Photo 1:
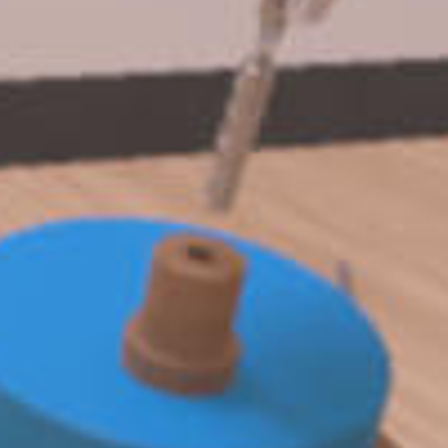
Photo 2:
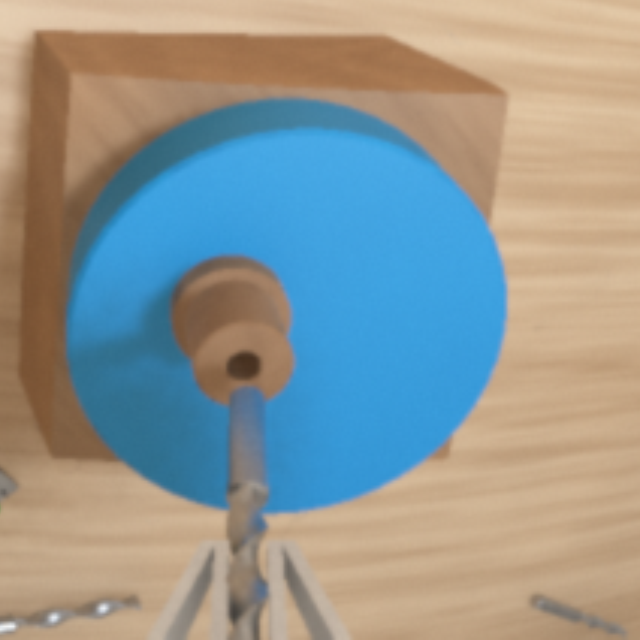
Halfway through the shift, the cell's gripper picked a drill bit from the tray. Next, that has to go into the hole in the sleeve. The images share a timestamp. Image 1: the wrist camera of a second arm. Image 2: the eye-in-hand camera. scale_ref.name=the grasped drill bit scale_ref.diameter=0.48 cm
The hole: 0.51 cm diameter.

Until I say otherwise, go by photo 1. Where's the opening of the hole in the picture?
(201, 254)

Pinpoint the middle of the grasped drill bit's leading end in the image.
(216, 205)

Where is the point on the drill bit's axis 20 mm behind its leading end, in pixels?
(250, 92)

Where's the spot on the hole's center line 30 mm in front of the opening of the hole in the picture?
(240, 75)

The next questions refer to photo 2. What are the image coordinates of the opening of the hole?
(244, 366)

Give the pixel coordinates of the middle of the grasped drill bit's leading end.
(247, 398)

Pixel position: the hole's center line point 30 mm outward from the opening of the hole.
(275, 482)

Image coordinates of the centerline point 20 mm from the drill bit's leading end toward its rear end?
(247, 476)

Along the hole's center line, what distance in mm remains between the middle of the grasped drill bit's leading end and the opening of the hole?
9 mm

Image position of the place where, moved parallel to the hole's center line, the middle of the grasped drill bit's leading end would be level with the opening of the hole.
(239, 368)

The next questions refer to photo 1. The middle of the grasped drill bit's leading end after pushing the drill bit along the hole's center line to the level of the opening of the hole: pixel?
(205, 256)

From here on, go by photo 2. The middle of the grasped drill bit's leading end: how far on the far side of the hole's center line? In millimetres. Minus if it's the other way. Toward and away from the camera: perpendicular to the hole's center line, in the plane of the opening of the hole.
0

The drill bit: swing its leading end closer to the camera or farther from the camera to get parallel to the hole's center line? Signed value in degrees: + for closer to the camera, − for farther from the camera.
+3

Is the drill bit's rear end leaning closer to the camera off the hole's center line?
yes
